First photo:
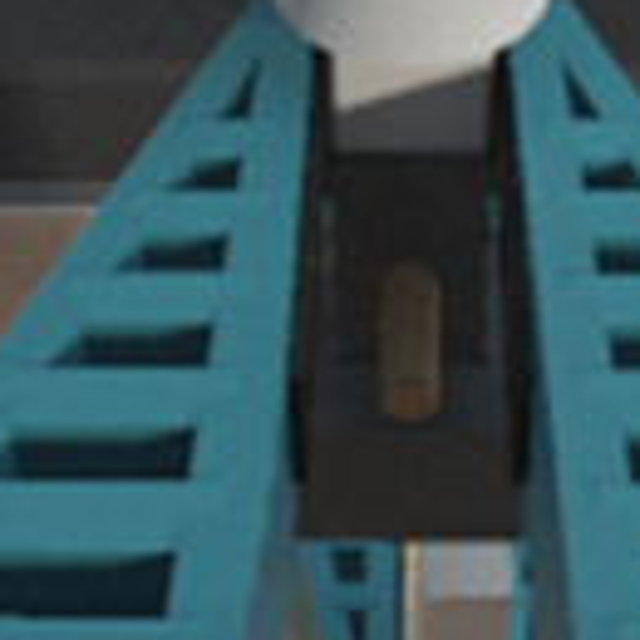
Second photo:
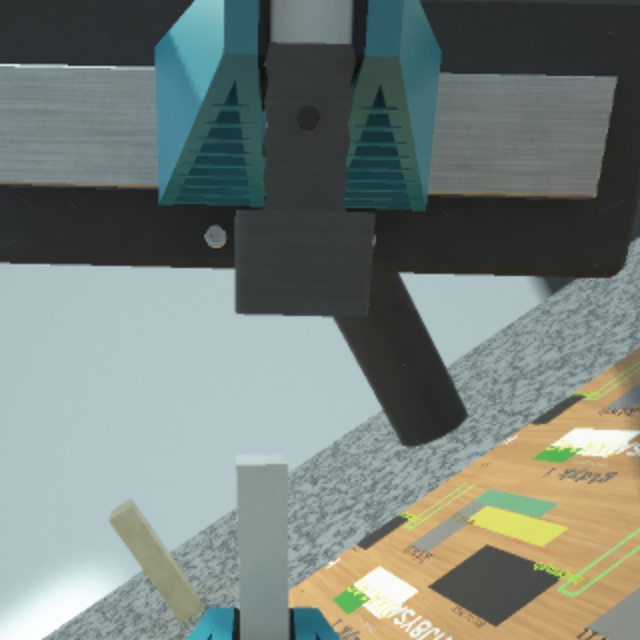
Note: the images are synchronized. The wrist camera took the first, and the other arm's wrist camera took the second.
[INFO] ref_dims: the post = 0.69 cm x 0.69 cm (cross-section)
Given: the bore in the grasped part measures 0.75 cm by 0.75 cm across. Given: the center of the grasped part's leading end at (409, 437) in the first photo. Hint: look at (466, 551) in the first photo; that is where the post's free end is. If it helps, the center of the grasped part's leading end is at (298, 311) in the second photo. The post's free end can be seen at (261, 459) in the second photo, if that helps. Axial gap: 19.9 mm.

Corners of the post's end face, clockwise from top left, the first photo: (420, 511), (503, 508), (513, 594), (426, 597)
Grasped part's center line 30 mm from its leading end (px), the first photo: (410, 128)
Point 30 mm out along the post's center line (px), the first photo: (491, 327)
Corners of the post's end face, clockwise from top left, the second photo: (236, 455), (284, 454), (288, 464), (236, 465)
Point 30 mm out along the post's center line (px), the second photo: (258, 229)
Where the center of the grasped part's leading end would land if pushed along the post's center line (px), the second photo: (298, 455)
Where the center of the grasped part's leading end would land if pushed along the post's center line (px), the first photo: (400, 578)
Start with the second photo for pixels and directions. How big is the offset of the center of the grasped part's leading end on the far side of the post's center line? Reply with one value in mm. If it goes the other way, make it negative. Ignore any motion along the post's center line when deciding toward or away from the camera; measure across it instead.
+2.3
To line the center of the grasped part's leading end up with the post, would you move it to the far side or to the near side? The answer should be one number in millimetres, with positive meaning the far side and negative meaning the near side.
-2.3
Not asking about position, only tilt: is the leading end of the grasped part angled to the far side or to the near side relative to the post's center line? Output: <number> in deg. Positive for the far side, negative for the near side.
+5
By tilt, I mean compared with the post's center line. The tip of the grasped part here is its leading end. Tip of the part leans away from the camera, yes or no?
Yes
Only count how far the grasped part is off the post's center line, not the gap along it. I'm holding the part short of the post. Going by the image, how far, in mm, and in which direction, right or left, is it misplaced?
5.3 mm, right
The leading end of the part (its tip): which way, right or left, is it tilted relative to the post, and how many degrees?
Left, 2°
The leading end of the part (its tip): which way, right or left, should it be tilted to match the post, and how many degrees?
Right, 2°
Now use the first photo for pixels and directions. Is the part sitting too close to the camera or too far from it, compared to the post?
Too close
